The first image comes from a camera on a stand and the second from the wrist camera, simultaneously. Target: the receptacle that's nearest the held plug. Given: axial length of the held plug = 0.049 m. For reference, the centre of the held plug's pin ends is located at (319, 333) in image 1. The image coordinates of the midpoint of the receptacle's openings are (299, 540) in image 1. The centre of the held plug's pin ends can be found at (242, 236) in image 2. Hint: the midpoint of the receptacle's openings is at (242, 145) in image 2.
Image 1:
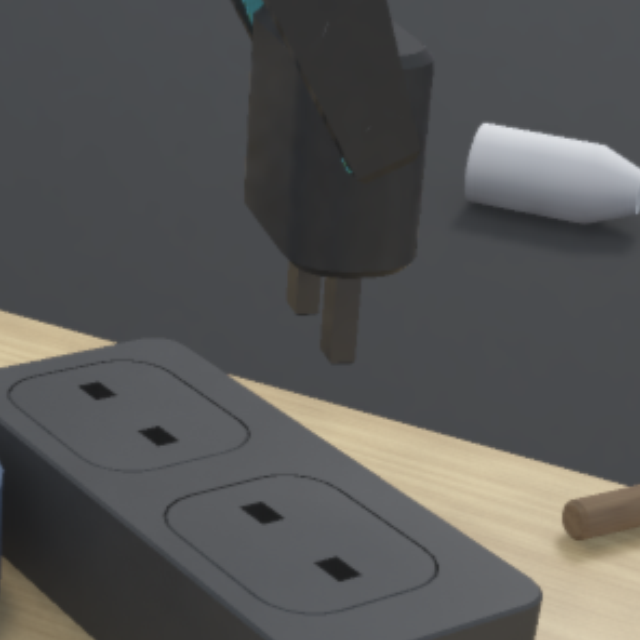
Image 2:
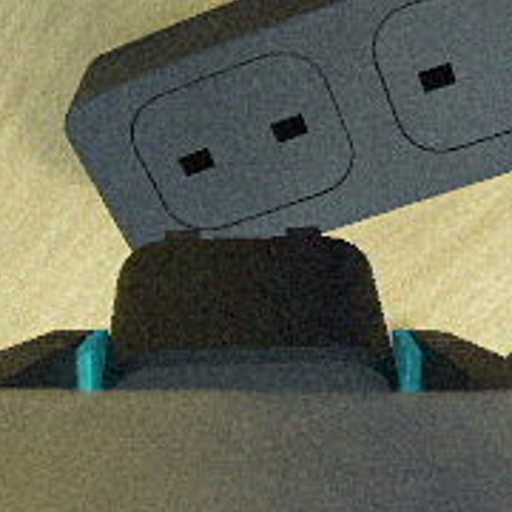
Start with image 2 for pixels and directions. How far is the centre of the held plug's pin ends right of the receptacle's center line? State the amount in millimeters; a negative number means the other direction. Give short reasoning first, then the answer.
Leading end at (242, 236), receptacle at (242, 145)
Gap along the axis ≈ 38.1 mm
Pushed straight in, it lands at (247, 144)
Its miss has a component of 4.5 px right
Scale that way ≈ 4.58 px/mm
Offset = 4.5 / 4.58 = 1.0 mm
Answer: 1.0

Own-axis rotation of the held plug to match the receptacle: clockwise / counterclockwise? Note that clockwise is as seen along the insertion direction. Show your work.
Across its leading end, its midline runs from (166, 238) to (319, 234)
Matched to the receptacle, that would run from (173, 262) to (314, 209)
So it's rolled about 22° clockwise
Answer: counterclockwise

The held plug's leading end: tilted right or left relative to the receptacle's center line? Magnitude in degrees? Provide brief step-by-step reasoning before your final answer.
Leading end at (242, 236)
30 mm back along its center line: (247, 332)
If it were straight, that would be at (238, 335)
The difference has a component of 8.8 px right
At about 6.29 px/mm, that's 8.8 / 6.29 = 1.4 mm
Its back end leans asin(1.4 / 30) = 3° that way, so its leading end points left
Answer: 3 degrees left

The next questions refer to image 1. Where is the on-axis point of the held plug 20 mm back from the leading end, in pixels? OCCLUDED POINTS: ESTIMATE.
(327, 213)

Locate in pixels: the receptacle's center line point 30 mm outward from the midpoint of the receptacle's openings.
(316, 380)

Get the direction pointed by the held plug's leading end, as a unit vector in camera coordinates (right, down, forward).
[-0.03, 0.88, 0.47]

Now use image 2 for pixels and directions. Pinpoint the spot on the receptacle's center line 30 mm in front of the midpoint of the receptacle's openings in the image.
(238, 214)

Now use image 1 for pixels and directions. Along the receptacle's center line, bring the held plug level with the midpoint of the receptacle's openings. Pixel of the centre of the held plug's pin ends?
(296, 537)

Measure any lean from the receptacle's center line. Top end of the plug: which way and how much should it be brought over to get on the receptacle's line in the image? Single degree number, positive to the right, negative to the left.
2°

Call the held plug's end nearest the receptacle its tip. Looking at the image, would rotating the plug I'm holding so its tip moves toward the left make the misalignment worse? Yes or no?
No
